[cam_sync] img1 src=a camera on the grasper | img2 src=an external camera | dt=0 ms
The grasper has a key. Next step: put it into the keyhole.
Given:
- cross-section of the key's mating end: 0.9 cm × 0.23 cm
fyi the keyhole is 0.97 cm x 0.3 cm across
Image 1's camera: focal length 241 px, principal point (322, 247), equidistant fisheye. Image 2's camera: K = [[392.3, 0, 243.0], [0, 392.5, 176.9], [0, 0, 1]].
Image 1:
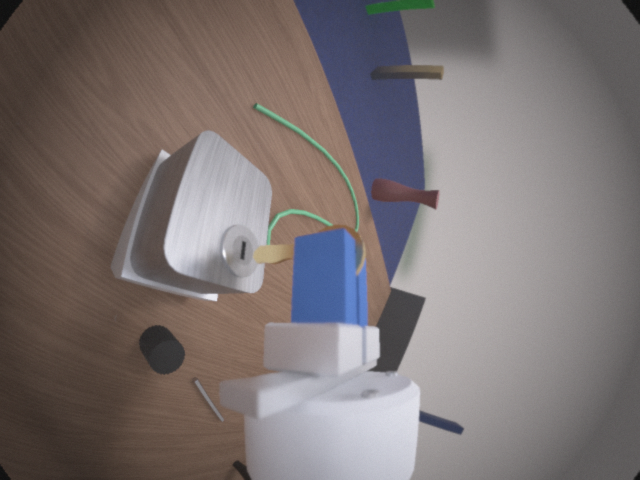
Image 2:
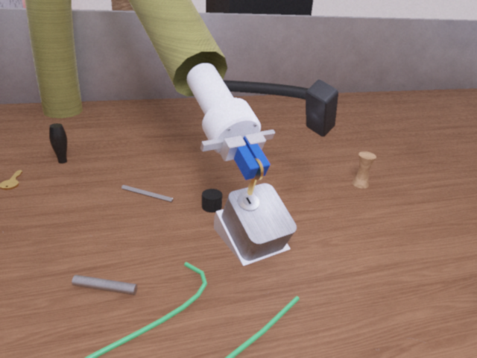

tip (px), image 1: (254, 255)
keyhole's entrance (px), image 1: (243, 250)
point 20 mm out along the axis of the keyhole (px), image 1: (275, 244)
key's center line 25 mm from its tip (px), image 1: (299, 255)
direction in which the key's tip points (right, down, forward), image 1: [-0.90, 0.02, 0.44]
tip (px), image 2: (248, 194)
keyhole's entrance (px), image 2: (248, 200)
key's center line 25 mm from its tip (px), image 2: (253, 179)
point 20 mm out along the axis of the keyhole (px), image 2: (253, 190)
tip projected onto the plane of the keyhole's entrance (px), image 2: (247, 198)
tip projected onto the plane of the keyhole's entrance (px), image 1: (242, 257)

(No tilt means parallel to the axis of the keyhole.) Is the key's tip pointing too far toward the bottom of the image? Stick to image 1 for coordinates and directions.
No

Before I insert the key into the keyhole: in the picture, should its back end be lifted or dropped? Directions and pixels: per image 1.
Lifted

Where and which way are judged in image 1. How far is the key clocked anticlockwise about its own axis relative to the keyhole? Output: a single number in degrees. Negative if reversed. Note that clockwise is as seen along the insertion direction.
-1

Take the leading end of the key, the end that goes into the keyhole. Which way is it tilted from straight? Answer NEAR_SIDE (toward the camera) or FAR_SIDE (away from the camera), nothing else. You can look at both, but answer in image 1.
FAR_SIDE

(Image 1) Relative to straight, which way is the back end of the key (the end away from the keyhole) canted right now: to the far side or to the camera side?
Camera side

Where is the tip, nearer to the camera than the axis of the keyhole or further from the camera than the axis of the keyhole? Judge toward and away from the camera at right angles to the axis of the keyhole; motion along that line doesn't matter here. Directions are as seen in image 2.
further
